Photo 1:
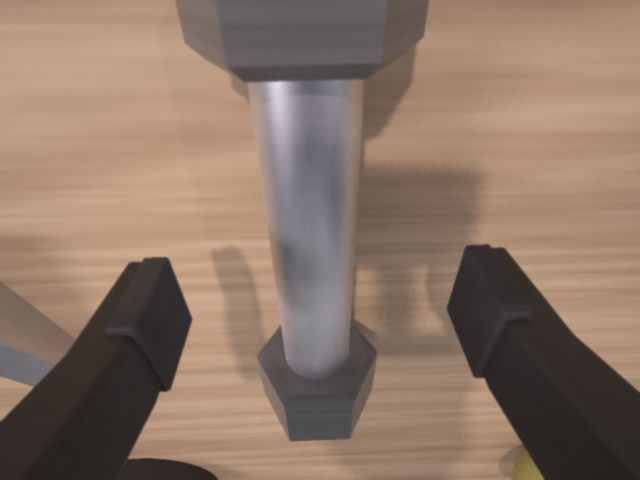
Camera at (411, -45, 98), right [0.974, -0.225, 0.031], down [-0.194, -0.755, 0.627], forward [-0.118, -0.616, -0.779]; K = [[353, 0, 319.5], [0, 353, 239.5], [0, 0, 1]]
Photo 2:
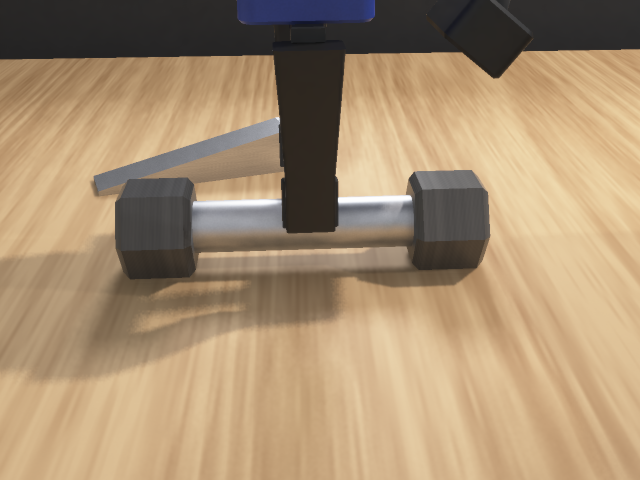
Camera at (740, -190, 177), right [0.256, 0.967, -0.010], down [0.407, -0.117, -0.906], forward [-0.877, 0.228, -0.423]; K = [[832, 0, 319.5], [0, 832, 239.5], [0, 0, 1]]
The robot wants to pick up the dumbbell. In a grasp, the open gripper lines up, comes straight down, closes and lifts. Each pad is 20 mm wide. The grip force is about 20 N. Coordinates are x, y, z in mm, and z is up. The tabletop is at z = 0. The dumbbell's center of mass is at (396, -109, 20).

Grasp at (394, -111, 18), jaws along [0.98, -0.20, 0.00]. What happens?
It's held firmly, and lifts cleanly.

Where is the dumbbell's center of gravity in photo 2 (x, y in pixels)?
(303, 223)
